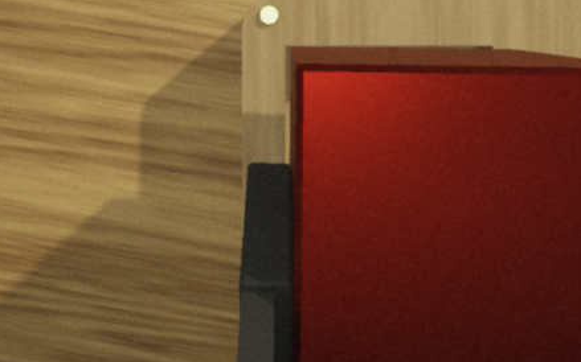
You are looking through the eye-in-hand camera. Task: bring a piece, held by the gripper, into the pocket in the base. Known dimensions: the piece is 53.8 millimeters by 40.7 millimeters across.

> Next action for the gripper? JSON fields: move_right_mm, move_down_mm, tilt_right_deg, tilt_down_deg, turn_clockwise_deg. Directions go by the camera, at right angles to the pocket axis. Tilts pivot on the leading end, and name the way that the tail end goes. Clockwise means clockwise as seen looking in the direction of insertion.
{"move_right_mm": -0.1, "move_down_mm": 0.1, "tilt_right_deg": 1, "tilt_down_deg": -1, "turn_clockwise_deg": -1}
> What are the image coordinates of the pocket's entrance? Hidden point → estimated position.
(388, 180)
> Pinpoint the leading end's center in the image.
(399, 193)
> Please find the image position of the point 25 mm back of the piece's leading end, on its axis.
(423, 229)
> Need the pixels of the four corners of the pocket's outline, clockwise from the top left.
(285, 45), (493, 45), (494, 318), (285, 314)
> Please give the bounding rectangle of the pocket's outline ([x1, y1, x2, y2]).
[285, 45, 494, 318]
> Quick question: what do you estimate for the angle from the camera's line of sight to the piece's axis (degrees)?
15
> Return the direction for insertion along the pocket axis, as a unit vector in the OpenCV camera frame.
[0.06, 0.01, 1.00]
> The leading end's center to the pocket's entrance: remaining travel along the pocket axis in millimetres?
Hard to tell when looking along the axis: roughly 5 to 23 mm. A look from the side would settle it.
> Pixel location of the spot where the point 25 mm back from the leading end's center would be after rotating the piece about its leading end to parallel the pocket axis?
(425, 225)
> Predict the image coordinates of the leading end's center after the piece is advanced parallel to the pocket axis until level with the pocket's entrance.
(389, 180)
